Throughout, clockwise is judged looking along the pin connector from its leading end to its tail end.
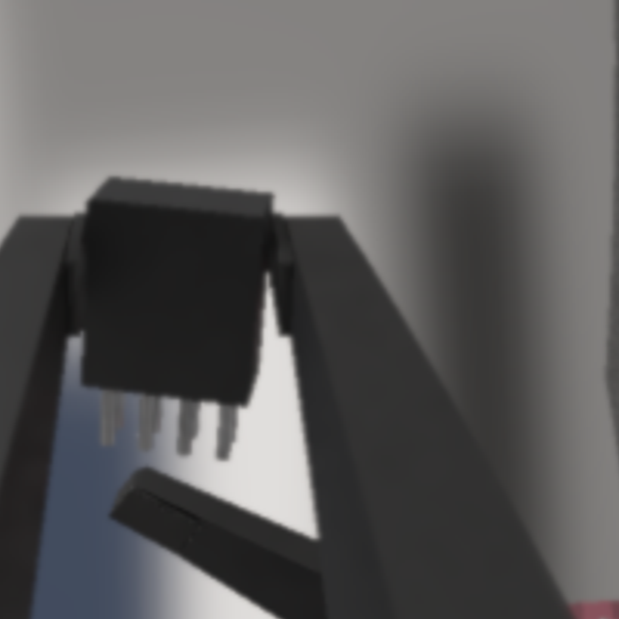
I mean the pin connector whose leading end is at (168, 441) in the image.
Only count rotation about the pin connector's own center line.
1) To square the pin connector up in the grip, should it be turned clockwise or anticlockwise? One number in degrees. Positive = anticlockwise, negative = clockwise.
-11
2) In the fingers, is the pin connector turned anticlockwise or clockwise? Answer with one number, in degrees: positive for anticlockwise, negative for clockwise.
11
